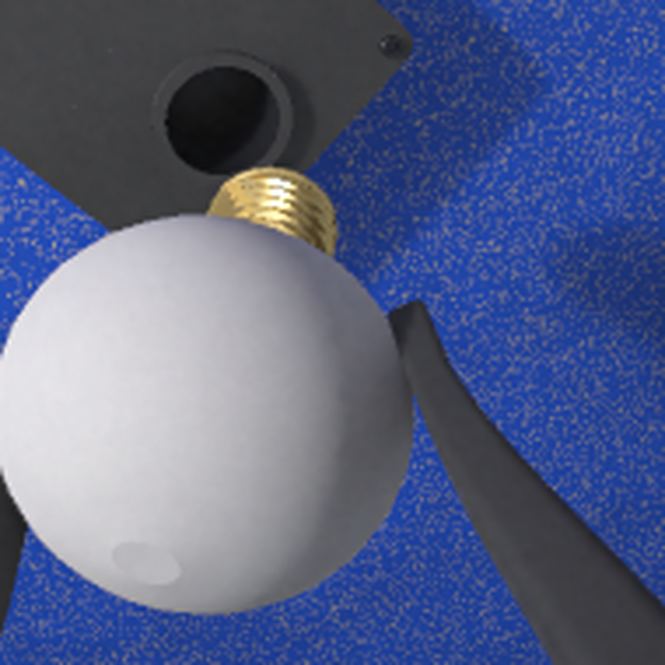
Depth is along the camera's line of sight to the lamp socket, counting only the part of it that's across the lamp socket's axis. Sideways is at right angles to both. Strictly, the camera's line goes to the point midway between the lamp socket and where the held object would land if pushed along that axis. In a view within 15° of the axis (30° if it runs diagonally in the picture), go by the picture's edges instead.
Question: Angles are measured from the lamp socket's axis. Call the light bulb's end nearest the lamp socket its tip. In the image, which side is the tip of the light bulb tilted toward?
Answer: Right
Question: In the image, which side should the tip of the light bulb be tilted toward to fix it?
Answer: Left
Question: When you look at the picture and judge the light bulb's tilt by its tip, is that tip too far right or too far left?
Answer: The tip is too far right.
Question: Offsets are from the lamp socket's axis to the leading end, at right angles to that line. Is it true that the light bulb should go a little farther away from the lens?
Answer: No
